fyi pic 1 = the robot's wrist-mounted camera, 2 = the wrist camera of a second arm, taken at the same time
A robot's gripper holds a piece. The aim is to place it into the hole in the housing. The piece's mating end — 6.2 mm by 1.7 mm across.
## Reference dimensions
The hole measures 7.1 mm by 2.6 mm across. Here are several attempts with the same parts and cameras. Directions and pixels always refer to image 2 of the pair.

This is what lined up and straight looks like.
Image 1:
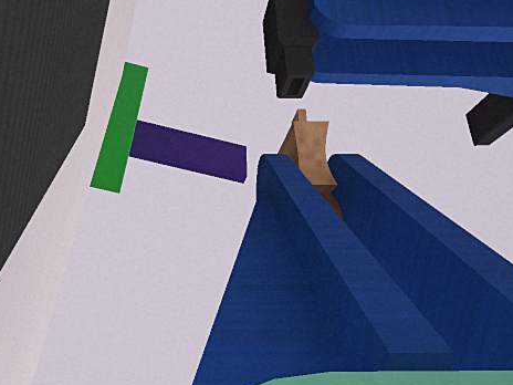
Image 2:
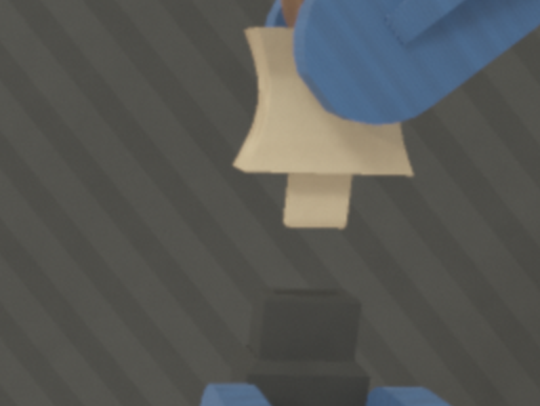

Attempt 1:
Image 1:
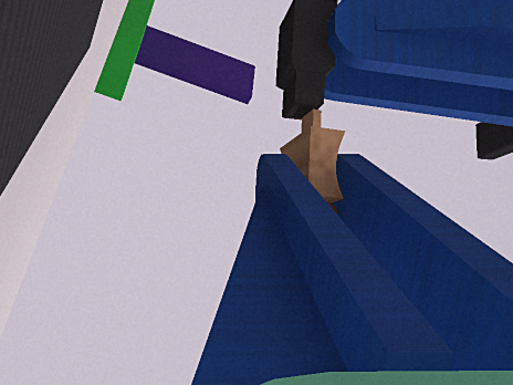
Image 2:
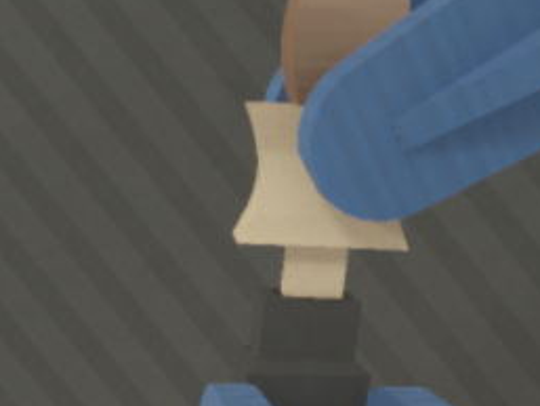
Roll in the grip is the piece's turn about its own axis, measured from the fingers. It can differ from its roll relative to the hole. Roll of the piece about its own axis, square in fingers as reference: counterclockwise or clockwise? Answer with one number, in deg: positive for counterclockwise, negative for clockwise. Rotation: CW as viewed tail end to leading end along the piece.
-8

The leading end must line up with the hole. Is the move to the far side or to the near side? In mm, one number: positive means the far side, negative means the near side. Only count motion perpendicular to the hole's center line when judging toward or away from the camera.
+2
